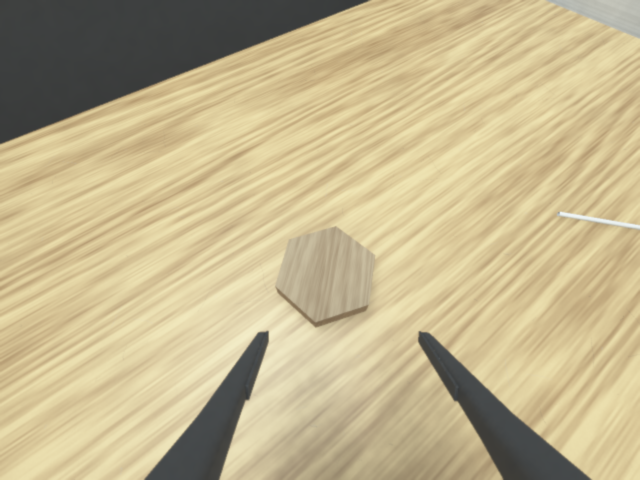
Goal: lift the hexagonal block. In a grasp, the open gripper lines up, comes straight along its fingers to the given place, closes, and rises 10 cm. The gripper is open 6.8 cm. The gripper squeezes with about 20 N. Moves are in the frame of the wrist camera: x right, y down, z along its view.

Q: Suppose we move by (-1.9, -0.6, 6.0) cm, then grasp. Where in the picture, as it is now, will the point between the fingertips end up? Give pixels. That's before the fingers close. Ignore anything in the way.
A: (307, 297)

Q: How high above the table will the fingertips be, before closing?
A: 1.0 cm

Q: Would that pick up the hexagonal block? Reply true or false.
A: false

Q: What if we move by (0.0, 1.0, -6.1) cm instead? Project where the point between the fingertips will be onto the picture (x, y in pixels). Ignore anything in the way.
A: (363, 456)

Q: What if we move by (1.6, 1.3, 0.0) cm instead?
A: (379, 365)

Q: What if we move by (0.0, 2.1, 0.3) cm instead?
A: (342, 379)
